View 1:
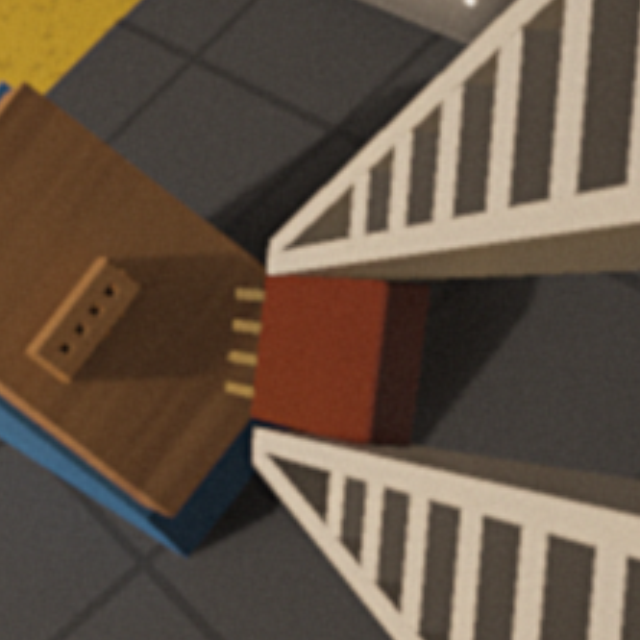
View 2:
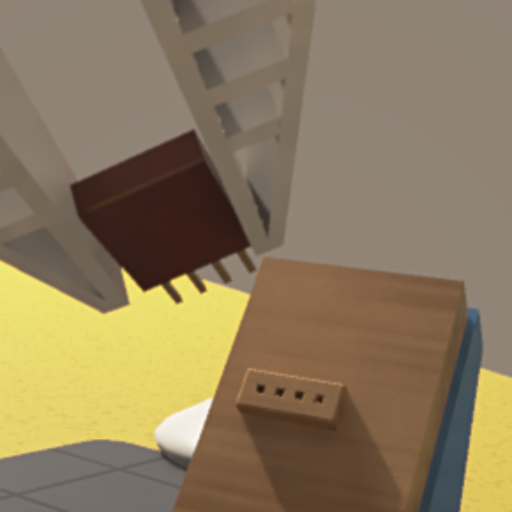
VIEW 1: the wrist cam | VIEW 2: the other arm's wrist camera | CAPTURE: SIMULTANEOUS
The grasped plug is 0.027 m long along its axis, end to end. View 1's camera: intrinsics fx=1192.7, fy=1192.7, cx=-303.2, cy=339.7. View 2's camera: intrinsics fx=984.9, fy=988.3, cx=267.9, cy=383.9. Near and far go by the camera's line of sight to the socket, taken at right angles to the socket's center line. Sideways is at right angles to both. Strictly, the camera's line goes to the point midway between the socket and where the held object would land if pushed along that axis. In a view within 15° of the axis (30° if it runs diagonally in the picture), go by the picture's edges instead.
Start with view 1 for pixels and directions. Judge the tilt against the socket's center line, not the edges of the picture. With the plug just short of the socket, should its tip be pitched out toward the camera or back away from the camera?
Back away from the camera
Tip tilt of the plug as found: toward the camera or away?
As found, the tip is tilted 5° toward the camera.
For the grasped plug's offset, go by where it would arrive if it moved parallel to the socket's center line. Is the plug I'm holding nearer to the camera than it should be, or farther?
It's farther than it should be.
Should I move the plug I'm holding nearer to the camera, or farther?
I should move it nearer.
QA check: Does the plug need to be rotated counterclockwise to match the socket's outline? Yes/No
No
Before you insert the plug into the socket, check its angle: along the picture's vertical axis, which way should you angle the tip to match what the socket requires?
Down
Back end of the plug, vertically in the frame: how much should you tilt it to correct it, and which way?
4°, up
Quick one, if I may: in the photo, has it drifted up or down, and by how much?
Down, 2 mm
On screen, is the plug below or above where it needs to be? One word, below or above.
below
